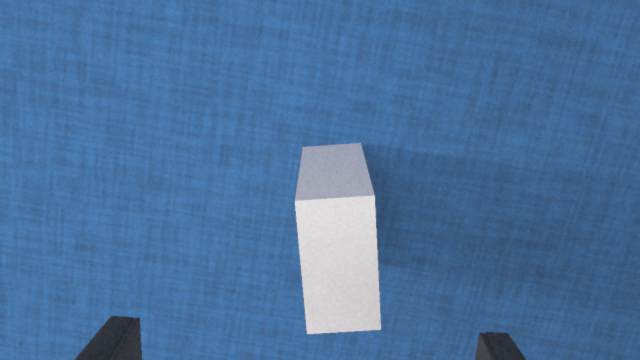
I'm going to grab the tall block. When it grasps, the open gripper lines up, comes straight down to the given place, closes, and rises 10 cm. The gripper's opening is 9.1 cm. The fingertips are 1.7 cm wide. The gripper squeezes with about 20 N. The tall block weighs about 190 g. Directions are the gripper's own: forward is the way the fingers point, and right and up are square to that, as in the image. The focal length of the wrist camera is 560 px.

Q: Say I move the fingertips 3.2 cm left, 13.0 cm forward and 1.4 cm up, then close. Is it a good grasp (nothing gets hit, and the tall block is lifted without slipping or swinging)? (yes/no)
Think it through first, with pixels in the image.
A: Open fingertips: [158, 162] and [345, 170]
Their height above the table: 6.1 cm
Way in: a finger hits the tall block at [347, 211].
Answer: no
